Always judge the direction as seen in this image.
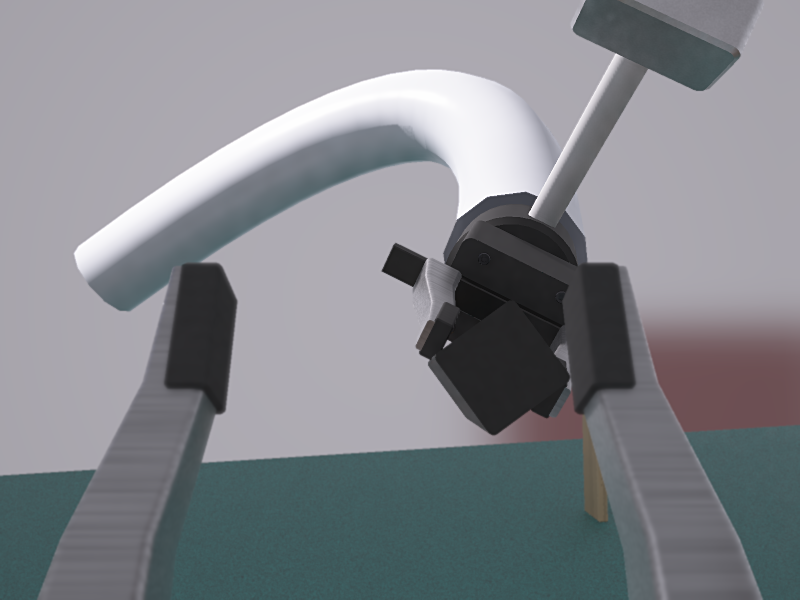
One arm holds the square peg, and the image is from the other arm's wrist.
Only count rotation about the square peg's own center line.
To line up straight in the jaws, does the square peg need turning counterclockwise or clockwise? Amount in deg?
counterclockwise, 27°
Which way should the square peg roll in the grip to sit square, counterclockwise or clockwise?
counterclockwise
